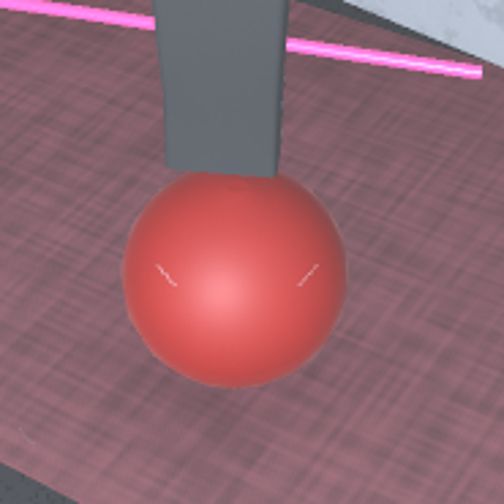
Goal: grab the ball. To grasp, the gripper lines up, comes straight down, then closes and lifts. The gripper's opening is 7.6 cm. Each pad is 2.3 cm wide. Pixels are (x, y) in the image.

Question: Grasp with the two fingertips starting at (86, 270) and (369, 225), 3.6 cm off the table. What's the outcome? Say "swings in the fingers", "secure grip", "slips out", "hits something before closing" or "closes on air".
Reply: secure grip
